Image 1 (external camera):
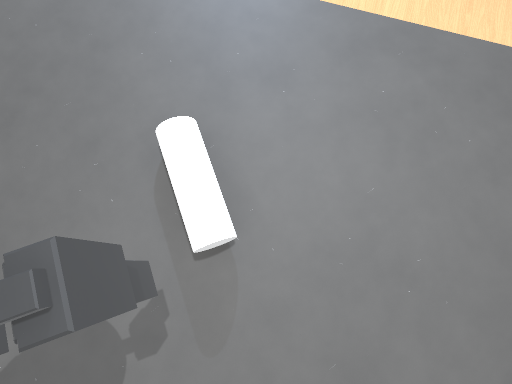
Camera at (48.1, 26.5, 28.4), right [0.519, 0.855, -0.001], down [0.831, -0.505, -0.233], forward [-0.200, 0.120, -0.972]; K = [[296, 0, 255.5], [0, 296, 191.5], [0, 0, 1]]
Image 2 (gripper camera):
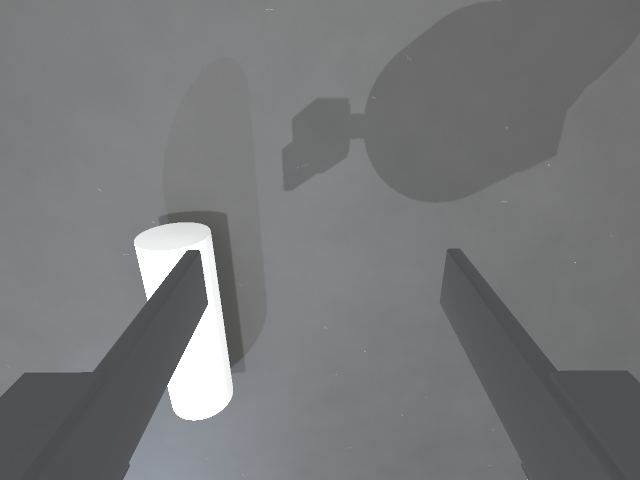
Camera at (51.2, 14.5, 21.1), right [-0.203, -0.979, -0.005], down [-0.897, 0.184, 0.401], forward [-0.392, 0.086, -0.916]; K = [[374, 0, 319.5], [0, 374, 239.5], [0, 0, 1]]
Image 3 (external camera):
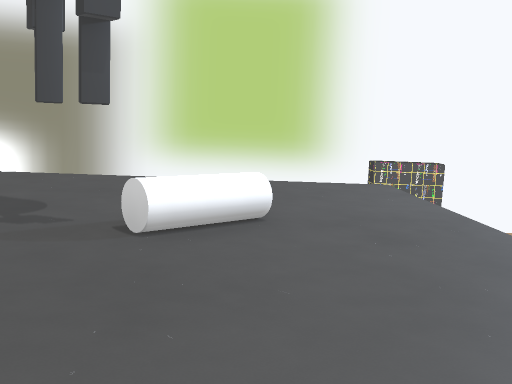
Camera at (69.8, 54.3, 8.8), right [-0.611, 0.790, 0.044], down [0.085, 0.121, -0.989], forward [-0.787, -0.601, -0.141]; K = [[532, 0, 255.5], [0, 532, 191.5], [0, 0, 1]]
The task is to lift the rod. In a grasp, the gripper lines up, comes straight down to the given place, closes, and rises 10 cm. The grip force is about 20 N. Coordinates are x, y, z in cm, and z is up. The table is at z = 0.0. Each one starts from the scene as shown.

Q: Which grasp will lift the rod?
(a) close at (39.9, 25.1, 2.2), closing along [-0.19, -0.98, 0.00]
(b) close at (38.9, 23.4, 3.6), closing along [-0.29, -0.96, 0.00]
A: (a)

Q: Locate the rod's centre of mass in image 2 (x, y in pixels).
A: (189, 323)

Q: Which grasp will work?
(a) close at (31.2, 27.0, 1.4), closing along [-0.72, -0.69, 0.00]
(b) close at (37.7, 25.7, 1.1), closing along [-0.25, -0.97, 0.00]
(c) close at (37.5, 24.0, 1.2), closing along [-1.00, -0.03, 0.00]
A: (b)

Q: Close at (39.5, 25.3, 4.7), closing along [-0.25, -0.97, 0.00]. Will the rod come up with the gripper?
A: No

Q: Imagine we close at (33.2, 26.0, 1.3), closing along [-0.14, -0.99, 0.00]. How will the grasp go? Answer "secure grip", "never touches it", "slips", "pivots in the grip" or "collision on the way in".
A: secure grip

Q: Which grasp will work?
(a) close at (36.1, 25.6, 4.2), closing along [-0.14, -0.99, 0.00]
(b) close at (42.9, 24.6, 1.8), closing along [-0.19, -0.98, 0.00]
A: (b)
